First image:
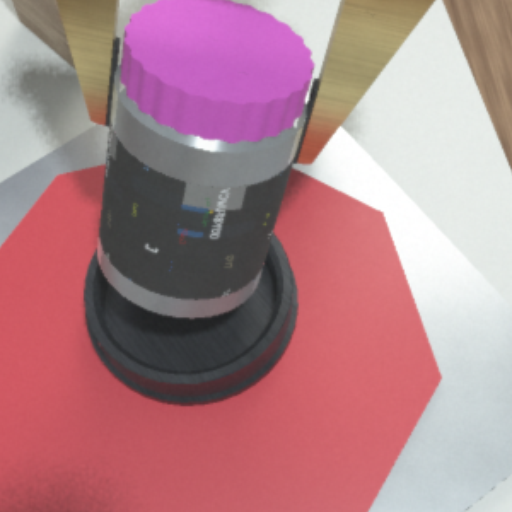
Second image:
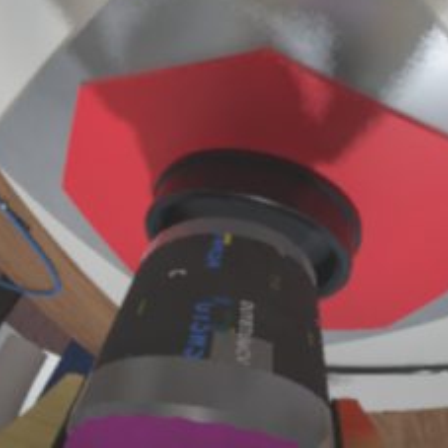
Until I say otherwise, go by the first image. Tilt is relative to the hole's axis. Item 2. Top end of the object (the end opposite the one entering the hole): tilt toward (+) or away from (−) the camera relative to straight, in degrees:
-16°
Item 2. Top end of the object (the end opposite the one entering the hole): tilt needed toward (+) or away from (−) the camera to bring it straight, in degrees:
16°
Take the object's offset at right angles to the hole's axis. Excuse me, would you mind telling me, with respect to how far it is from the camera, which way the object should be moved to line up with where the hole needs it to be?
Nearer the camera
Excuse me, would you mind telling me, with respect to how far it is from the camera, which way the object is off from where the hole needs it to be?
Too far from the camera
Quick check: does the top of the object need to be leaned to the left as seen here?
Yes.
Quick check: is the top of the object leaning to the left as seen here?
No.
